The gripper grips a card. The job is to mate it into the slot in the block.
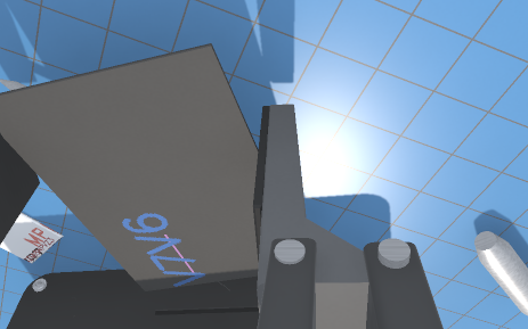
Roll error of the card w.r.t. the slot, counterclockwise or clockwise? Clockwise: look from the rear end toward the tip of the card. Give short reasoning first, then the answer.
Across its tip, its midline runs from (149, 290) to (305, 268)
Matched to the slot, that would run from (149, 287) to (305, 270)
So it's rolled about 2° counterclockwise
Final answer: Counterclockwise
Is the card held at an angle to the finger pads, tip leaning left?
No
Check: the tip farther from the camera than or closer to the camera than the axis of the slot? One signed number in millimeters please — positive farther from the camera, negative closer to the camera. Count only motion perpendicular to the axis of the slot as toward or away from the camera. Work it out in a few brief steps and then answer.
Tip at (224, 279), slot at (237, 309)
Gap along the axis ≈ 10.0 mm
Pushed straight in, it lands at (231, 298)
Its miss has a component of 12.6 px farther from the camera
Scale that way ≈ 2.65 px/mm
Offset = 12.6 / 2.65 = 4.8 mm
Final answer: 4.8
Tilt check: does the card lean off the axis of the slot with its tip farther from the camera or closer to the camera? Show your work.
Tip at (224, 279)
50 mm back along its center line: (158, 182)
If it were straight, that would be at (183, 161)
The difference has a component of 8.9 px closer to the camera
At about 2.53 px/mm, that's 8.9 / 2.53 = 3.5 mm
Its rear end leans asin(3.5 / 50) = 4° that way, so its tip points farther from the camera
Final answer: Farther
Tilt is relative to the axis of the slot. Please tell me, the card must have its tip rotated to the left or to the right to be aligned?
To the left.
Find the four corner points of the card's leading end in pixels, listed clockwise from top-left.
(149, 288), (305, 267), (305, 269), (149, 291)
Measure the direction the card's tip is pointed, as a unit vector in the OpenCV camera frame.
[0.28, 0.68, 0.68]
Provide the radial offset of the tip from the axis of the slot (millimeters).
4.8 mm
